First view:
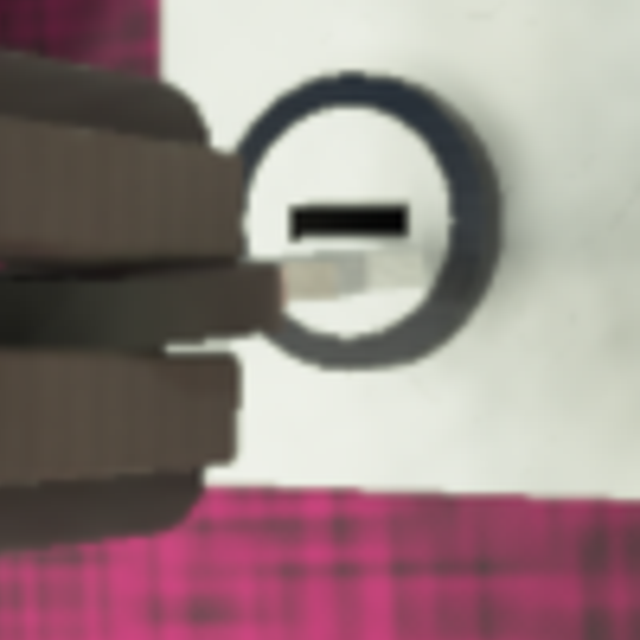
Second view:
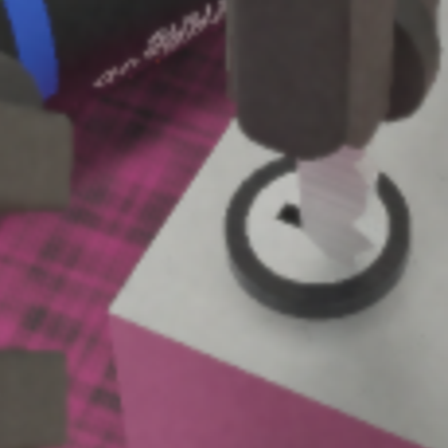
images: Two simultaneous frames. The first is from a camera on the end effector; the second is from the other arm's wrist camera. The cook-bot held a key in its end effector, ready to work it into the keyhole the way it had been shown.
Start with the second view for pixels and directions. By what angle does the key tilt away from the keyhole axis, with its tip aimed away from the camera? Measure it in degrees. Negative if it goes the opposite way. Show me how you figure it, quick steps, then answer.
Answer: If it were straight, the key would be seen about 35° from end-on
It's seen about 32° from end-on
Its tail end leans 35 - 32 = 3° nearer to the camera, so its tip points further from the camera
So: 3
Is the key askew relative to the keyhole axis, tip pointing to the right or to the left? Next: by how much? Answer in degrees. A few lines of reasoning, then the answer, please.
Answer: Tip at (345, 254)
10 mm back along its center line: (343, 198)
If it were straight, that would be at (346, 193)
The difference has a component of 3.1 px to the left
At about 10.45 px/mm, that's 3.1 / 10.45 = 0.3 mm
Its tail end leans asin(0.3 / 10) = 2° that way, so its tip points to the right
So: right, 2°
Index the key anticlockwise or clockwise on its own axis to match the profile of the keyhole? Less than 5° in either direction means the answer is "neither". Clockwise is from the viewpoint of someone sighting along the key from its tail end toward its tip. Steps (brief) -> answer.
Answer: Across its tip, its midline runs from (333, 249) to (356, 258)
Matched to the keyhole, that would run from (333, 249) to (356, 258)
So it's rolled about 0°
So: neither
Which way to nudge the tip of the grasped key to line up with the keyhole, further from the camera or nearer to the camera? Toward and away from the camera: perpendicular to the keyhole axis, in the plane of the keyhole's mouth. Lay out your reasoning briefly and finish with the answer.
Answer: The second view: tip at (345, 254), keyhole at (317, 225)
The first view: tip at (401, 265), keyhole at (346, 221)
Let g be the gap along the axis, d the offset away from the second view's camera, and s the offset to the right in the second view
s ≈ 2.8 mm
In the second view it looks -2.9 mm out along the axis: 0.59 g + 0.81 d - 0.01 s = -2.9
In the first view it looks 2.5 mm across the axis (down is positive): -0.87 d - 0.49 s = 2.5
Solving: g = 1.2 mm, d = -4.5 mm
So: further
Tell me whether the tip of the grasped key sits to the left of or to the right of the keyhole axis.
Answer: right
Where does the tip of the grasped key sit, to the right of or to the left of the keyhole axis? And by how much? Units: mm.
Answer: right, 2.8 mm
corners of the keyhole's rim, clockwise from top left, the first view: (286, 203), (408, 201), (408, 240), (286, 241)
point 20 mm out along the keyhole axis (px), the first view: (186, 211)
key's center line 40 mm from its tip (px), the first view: (39, 310)
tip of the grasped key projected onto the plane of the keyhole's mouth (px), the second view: (344, 261)
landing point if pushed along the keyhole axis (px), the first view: (409, 265)
